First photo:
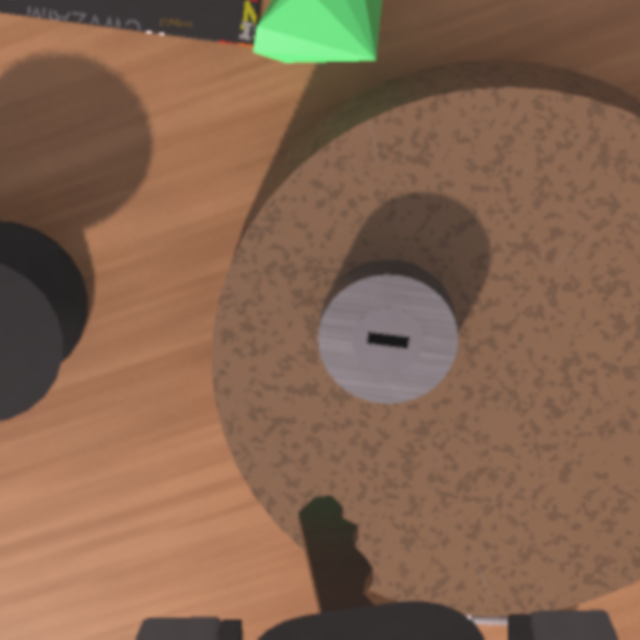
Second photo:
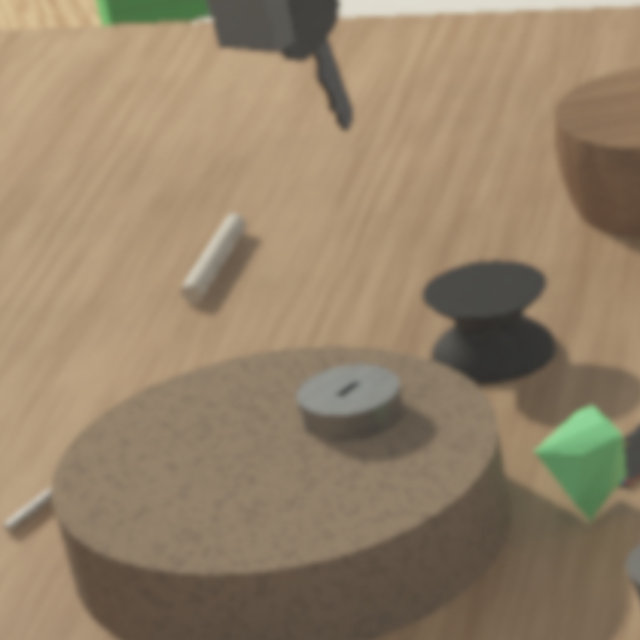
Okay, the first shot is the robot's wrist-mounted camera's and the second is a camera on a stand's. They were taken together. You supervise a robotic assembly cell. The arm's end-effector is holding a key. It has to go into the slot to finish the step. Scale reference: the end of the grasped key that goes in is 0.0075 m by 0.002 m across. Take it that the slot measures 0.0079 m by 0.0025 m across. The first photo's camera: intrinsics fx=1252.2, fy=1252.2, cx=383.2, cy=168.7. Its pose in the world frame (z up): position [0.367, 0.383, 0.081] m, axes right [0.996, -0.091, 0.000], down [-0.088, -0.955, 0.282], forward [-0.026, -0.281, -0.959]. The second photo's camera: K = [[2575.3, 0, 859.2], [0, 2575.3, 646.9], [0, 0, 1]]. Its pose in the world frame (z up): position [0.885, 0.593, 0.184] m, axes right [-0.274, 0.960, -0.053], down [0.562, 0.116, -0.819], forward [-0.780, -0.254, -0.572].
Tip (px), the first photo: (323, 502)
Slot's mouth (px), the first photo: (388, 340)
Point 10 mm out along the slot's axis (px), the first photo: (388, 362)
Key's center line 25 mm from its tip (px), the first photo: (355, 624)
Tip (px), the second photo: (346, 127)
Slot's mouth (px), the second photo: (348, 389)
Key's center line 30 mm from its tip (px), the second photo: (309, 22)
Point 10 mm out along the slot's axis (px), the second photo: (341, 355)
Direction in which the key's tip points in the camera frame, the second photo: [0.16, 0.70, 0.69]
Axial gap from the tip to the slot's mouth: 70.1 mm
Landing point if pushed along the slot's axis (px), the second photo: (391, 377)
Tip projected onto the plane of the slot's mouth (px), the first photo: (340, 301)
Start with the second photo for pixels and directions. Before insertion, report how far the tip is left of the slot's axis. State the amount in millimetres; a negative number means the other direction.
-11.5
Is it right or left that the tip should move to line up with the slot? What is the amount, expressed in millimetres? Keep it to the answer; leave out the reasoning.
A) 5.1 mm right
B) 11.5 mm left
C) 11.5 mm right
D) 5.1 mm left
B
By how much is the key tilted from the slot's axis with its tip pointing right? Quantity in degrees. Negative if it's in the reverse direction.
8
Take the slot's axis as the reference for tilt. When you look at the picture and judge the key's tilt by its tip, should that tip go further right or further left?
The tip should go further left.
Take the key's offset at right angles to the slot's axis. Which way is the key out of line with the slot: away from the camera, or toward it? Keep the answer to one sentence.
It is out of line away from the camera.
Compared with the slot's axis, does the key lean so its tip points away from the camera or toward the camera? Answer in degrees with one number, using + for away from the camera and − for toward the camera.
8
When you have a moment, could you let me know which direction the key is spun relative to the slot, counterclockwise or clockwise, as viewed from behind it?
Counterclockwise
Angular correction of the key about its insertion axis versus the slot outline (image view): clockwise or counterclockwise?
clockwise
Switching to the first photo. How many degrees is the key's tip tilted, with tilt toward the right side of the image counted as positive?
-11°
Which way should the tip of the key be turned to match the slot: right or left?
Right
